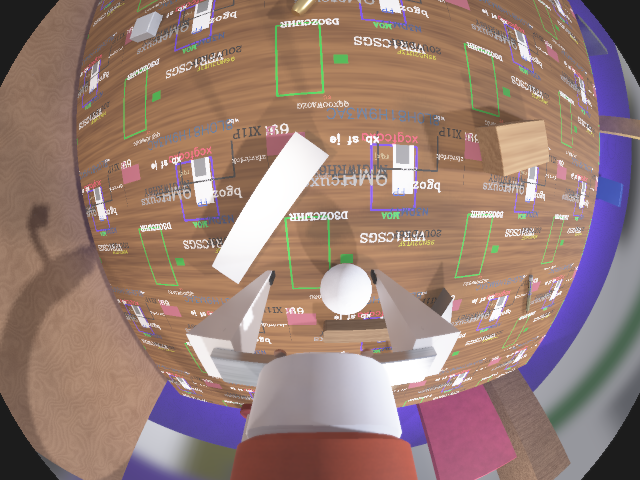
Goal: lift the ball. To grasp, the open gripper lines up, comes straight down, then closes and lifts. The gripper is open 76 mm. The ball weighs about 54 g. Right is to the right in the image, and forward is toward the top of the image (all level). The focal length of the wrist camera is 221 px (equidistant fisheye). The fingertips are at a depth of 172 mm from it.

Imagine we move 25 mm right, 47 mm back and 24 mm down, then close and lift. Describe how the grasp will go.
It slips out of the fingers as they lift.

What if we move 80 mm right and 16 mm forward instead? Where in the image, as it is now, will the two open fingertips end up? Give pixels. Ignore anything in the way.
(377, 254) and (458, 252)

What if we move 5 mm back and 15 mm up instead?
(272, 288) and (373, 287)

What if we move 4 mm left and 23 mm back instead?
(273, 296) and (362, 295)

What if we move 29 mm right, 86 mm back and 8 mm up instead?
(312, 351) and (388, 348)
